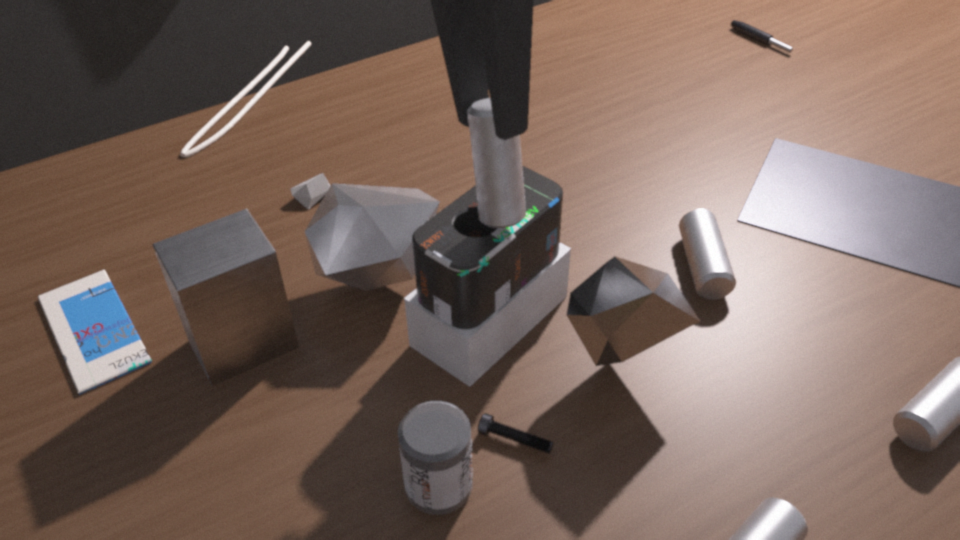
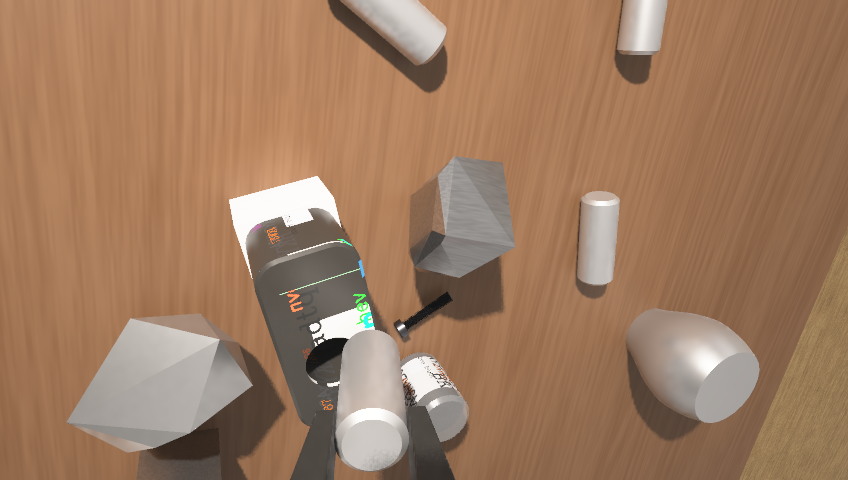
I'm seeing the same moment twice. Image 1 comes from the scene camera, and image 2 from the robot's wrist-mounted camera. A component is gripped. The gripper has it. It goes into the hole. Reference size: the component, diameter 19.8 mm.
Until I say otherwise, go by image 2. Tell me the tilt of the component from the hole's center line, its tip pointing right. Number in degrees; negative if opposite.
12.9

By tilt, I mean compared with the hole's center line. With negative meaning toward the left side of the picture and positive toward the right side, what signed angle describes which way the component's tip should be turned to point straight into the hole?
-12.9°

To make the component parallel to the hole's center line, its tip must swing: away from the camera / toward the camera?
Toward

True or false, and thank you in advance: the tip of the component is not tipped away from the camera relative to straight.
False

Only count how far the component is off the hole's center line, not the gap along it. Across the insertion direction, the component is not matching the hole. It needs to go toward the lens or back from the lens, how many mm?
Back from the lens, 1.3 mm.

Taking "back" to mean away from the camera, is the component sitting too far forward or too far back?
too far forward

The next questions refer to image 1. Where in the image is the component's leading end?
(503, 219)

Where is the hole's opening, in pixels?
(476, 221)

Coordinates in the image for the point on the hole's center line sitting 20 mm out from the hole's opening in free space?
(475, 185)

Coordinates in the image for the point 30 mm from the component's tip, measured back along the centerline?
(496, 152)

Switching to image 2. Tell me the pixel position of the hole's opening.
(334, 362)

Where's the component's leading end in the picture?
(370, 352)

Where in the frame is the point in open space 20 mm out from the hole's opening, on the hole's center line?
(348, 396)

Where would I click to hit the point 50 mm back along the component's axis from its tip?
(371, 444)

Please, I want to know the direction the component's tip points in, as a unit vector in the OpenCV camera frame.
[-0.10, -0.28, 0.95]

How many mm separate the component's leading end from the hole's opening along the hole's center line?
6.1 mm

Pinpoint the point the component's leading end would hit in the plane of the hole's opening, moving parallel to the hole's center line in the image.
(366, 343)

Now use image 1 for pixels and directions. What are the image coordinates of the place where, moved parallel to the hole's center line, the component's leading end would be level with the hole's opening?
(502, 230)

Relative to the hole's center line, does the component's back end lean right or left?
Left

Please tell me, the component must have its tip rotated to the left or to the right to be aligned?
To the left.
